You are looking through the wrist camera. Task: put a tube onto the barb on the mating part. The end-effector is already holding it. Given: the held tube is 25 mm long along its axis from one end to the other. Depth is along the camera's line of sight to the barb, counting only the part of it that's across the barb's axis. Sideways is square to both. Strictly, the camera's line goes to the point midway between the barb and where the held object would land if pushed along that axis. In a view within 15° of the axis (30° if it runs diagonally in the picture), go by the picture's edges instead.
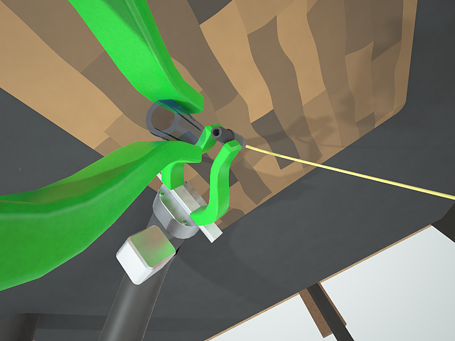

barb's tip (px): (216, 132)
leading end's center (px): (192, 136)
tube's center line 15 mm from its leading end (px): (176, 126)
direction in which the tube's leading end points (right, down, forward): [0.28, 0.12, 0.95]
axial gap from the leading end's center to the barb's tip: 32 mm
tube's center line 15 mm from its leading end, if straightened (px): (174, 130)
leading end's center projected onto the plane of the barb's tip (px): (216, 144)
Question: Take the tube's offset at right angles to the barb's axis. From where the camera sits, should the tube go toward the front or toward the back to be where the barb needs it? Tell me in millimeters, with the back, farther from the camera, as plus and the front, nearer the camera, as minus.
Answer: +3 mm
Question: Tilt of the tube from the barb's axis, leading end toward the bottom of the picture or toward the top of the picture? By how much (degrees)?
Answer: down, 7°
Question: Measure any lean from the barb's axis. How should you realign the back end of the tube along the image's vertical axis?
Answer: Tilt it down
